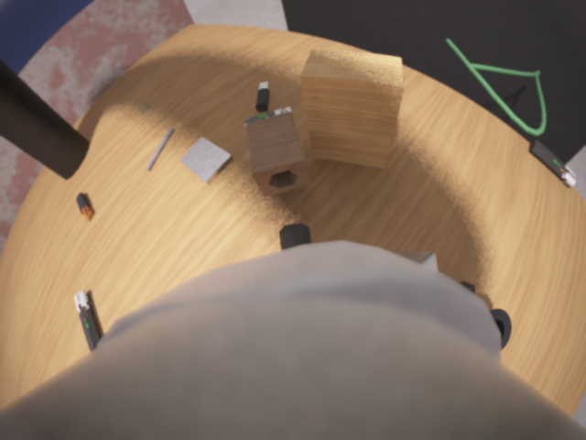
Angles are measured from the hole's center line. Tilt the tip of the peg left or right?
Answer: Left
